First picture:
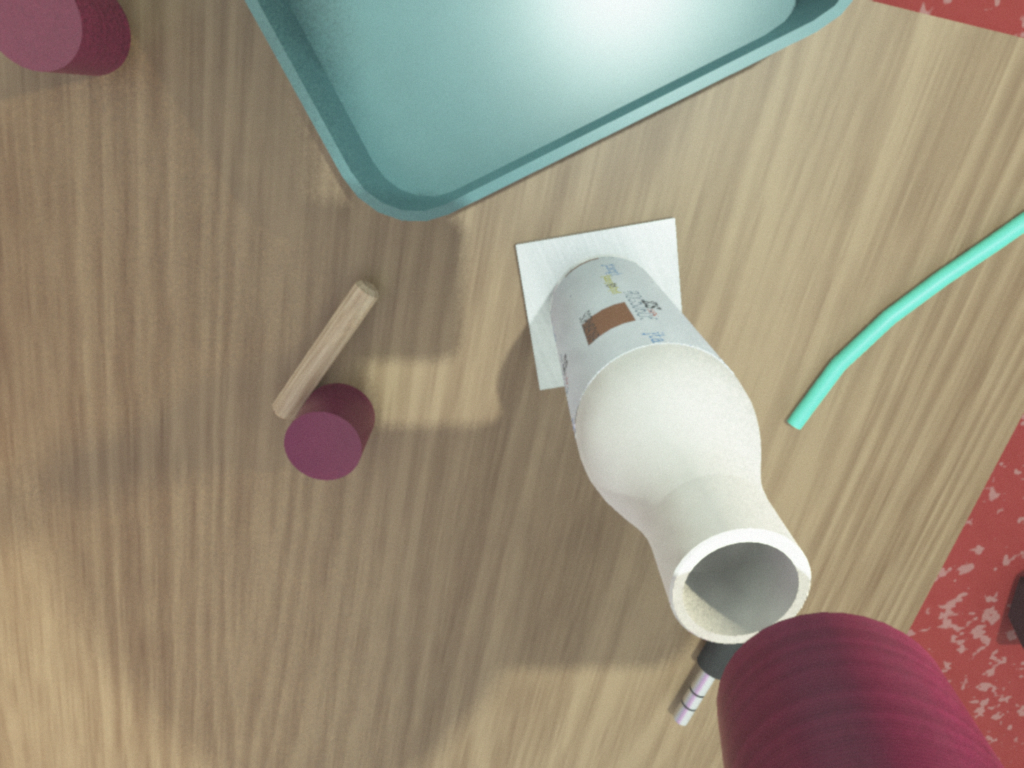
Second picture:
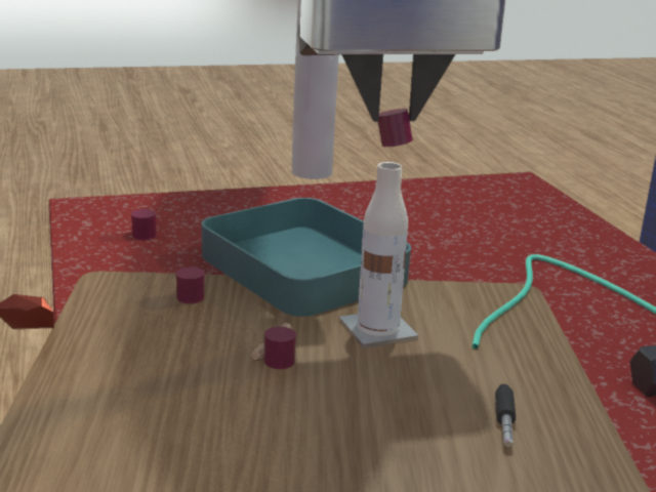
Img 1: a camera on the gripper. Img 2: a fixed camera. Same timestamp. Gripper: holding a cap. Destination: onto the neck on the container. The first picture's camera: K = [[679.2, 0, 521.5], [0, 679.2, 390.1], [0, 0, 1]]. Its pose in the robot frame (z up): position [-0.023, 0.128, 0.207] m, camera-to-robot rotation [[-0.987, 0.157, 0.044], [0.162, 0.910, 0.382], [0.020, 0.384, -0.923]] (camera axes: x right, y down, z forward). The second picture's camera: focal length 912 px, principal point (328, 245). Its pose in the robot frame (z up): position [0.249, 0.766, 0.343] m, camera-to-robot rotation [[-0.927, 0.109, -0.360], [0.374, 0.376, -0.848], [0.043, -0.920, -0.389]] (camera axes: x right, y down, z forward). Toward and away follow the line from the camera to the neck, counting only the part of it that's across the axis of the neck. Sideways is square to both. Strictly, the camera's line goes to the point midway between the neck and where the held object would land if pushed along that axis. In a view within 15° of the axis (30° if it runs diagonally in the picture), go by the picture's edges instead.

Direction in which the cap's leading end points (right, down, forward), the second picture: [0.20, 0.94, 0.28]
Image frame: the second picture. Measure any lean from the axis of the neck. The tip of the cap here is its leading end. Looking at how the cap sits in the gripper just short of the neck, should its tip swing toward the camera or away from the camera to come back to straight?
Its tip should swing 5.3° away from the camera.
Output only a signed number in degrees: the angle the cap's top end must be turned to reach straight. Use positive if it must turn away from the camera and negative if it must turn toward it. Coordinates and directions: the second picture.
-5.3
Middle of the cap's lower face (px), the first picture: (830, 710)
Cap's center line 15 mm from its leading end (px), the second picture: (393, 123)
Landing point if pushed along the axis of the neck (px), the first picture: (770, 598)
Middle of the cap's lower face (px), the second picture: (397, 143)
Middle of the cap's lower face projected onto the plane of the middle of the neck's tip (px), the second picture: (395, 166)
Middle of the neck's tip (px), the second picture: (389, 165)
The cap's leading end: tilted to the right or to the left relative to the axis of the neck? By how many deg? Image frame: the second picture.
Right, 14.3 deg
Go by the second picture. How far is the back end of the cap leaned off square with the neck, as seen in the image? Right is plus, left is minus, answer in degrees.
-14.3°
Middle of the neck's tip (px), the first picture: (740, 590)
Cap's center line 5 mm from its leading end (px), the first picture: (842, 744)
